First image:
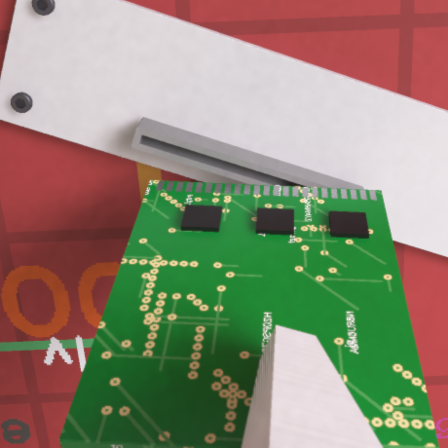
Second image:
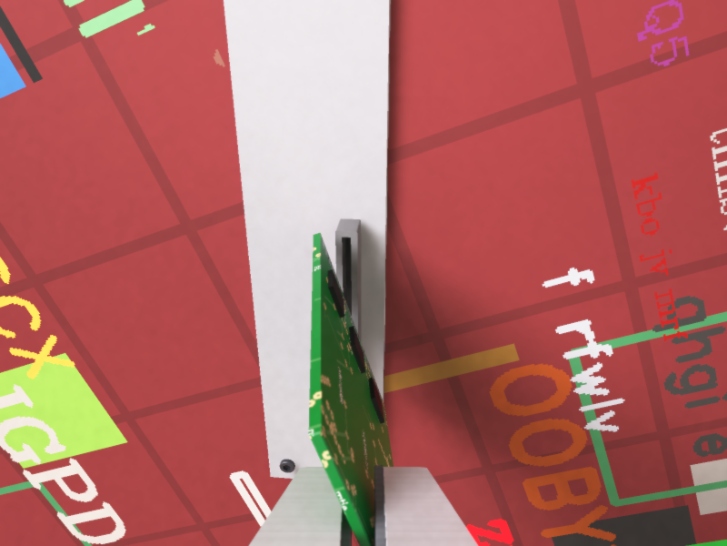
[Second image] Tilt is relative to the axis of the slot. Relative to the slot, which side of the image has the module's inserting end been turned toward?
Left

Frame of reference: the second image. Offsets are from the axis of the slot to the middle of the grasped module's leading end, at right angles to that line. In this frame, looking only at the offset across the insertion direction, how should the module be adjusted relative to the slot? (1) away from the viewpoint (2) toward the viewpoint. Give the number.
1

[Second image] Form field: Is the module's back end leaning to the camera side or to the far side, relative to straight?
The back end leans 3° to the camera side.

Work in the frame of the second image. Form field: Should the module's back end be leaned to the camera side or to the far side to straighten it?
The back end should be leaned 3° to the far side.

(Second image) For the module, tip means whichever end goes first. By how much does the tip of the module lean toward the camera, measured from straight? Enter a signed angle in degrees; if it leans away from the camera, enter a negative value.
-3°

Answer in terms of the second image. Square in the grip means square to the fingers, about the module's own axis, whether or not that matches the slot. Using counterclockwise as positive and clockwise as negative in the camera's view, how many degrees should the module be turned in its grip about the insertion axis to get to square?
-17°

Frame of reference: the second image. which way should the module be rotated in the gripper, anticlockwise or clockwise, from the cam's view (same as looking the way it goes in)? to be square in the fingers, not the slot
clockwise

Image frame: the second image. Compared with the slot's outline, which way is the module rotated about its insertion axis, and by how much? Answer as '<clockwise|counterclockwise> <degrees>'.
counterclockwise 17
